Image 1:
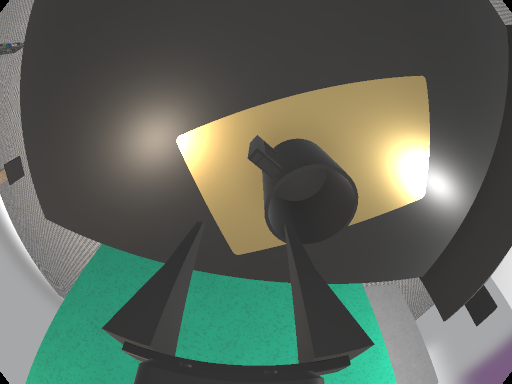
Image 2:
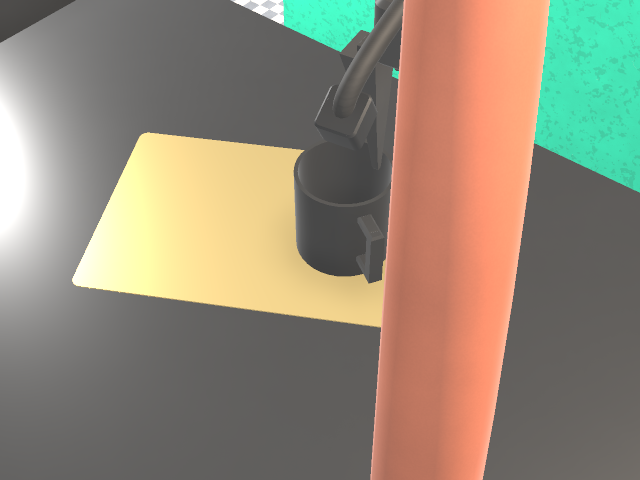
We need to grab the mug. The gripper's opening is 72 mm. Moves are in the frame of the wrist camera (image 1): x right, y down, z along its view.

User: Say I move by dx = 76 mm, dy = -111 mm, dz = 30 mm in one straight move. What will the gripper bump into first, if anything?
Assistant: The mug
